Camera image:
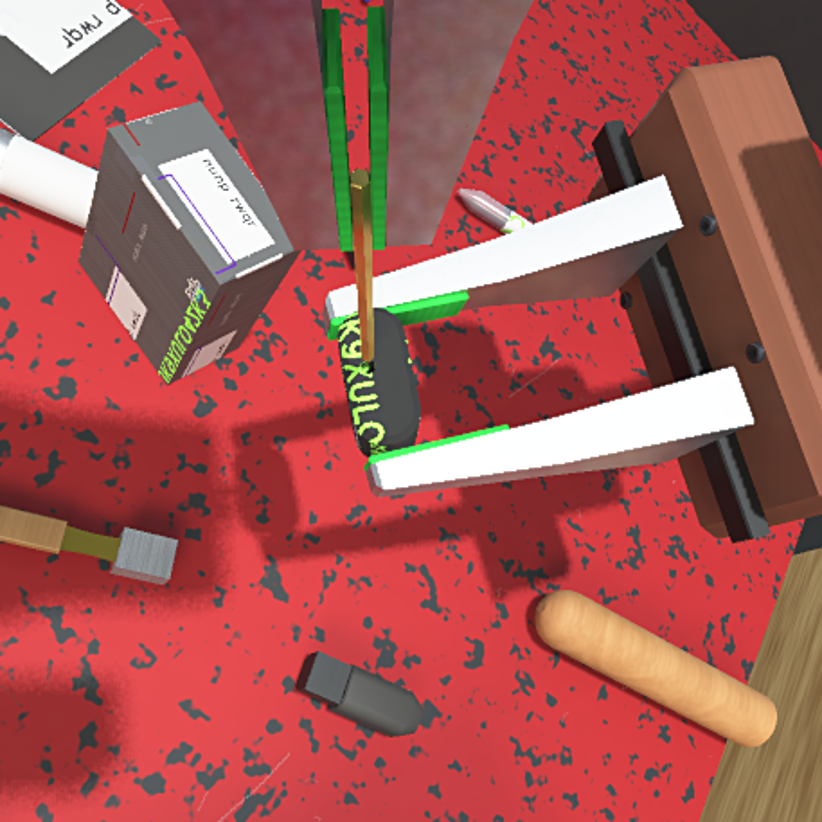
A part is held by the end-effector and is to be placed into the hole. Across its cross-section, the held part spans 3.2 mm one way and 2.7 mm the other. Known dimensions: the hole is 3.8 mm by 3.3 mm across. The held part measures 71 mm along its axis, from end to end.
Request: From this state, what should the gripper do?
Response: It's lined up and straight, so guide it straight in.
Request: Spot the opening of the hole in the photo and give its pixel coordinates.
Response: (367, 366)
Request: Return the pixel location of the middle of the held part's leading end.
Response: (367, 355)
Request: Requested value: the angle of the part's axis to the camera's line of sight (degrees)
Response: 19°
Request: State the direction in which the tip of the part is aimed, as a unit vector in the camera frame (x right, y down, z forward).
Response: [0.02, 0.17, 0.98]
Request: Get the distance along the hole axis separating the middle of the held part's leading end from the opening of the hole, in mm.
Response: 8.2 mm
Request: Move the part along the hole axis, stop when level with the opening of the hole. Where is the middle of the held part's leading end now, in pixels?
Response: (368, 367)
